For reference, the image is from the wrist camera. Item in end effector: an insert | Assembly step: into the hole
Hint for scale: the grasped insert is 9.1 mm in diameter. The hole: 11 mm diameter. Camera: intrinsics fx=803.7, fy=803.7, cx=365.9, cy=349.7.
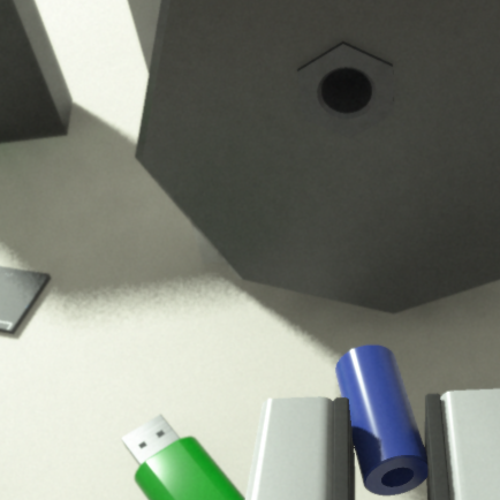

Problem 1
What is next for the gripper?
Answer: Tilt the insert's tail end 11.2 degrees left and 3.2 degrees away from the camera, pivoting on its leading end. Move the insert 2.5 mm left and 5.5 mm away from the camera. Then guide it straight in.
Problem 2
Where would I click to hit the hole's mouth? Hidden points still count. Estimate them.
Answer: [346, 93]
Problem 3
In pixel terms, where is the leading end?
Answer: [365, 366]
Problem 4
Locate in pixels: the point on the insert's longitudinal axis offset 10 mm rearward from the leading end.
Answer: [380, 419]
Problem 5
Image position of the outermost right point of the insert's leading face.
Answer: [395, 361]
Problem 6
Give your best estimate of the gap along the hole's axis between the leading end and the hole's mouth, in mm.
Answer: 77.6
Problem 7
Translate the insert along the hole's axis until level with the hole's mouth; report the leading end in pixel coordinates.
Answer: [358, 70]
